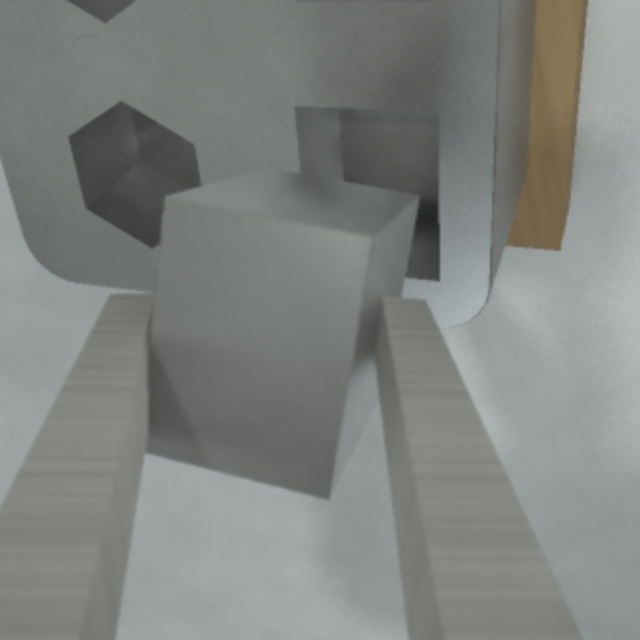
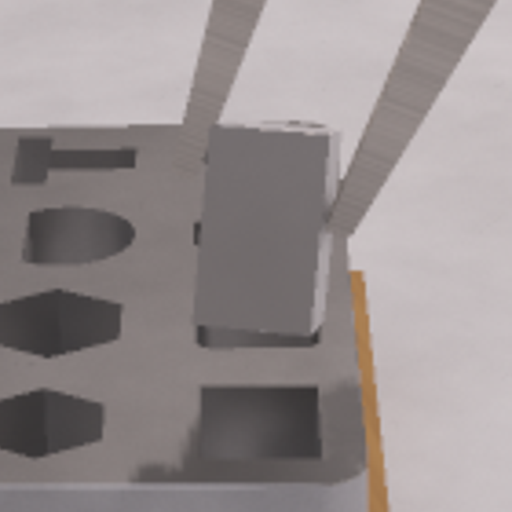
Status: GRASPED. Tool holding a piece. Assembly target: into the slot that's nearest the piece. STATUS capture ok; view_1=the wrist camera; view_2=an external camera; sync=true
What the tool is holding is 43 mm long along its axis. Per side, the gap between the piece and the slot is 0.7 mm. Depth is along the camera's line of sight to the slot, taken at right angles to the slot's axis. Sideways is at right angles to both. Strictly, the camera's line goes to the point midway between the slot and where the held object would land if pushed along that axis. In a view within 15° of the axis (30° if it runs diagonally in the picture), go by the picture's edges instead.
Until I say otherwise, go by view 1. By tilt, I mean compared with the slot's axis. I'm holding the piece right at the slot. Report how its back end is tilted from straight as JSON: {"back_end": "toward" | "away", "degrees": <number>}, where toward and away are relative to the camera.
{"back_end": "toward", "degrees": 20}

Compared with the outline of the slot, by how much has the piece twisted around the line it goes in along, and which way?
Clockwise, 8°.

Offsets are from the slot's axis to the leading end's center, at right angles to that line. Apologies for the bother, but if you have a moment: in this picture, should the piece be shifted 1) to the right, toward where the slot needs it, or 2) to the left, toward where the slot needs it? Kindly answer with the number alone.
2

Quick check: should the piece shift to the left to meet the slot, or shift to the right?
It should shift to the left.

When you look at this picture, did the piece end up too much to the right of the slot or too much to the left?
right

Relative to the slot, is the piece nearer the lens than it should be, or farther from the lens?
Farther
